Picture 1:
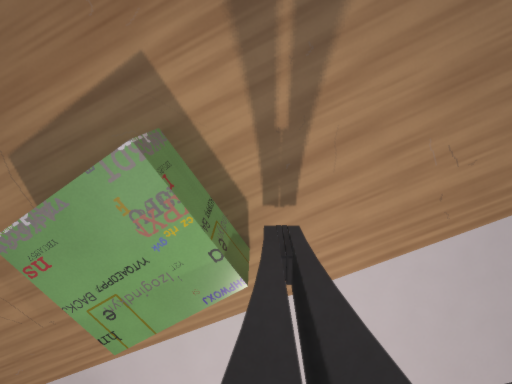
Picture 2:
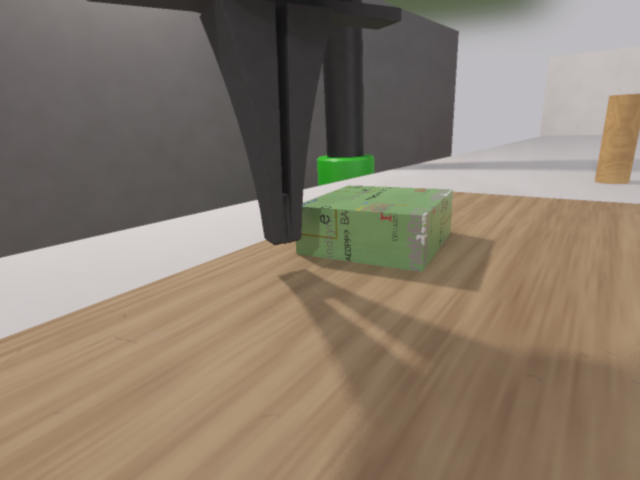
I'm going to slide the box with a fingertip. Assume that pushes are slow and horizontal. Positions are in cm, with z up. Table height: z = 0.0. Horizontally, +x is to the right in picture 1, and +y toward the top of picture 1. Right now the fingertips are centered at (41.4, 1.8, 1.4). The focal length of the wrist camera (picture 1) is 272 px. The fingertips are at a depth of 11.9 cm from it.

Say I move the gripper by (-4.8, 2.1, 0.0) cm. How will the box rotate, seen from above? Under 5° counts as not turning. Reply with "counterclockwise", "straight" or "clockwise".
counterclockwise

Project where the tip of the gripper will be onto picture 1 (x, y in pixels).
(164, 191)

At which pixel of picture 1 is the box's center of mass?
(135, 246)

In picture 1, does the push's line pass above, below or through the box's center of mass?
Above it
